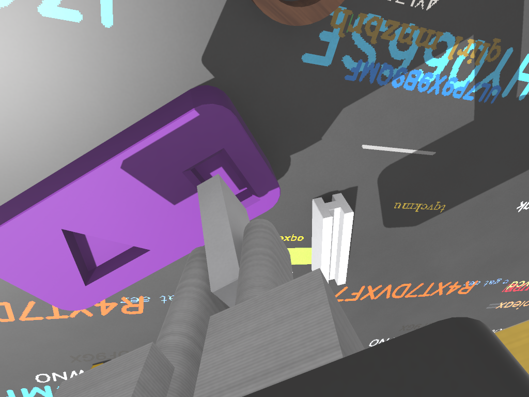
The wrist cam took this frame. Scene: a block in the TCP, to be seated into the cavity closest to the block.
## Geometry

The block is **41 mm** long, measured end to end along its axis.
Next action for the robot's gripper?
It's lined up and straight, so slide it straight in.

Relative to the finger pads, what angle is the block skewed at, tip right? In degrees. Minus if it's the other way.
-4

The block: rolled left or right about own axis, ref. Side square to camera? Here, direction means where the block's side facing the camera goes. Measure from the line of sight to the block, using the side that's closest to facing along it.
Left

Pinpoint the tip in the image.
[222, 197]

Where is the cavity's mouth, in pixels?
[223, 186]

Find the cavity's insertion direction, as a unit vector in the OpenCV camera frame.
[-0.23, -0.62, 0.75]

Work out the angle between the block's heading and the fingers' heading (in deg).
21 deg

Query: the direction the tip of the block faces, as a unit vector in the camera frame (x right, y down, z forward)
[-0.22, -0.62, 0.76]

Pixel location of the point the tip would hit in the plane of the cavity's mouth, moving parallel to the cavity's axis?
[220, 188]
